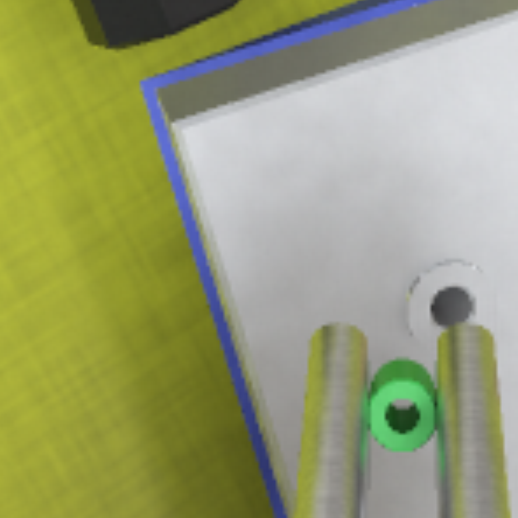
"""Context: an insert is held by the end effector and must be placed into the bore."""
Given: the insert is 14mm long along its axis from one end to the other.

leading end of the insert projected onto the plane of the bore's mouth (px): (272, 197)
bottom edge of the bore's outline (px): (452, 329)
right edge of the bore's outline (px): (473, 306)
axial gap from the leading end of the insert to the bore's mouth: 85.3 mm

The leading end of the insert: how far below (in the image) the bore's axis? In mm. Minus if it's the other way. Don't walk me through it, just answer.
-21.6
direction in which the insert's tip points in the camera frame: [0.00, 0.11, 0.99]

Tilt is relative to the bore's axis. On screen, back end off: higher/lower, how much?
Higher, 13.0°

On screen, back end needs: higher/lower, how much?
Lower, 13.0°
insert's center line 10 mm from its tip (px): (402, 408)
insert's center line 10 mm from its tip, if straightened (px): (427, 429)
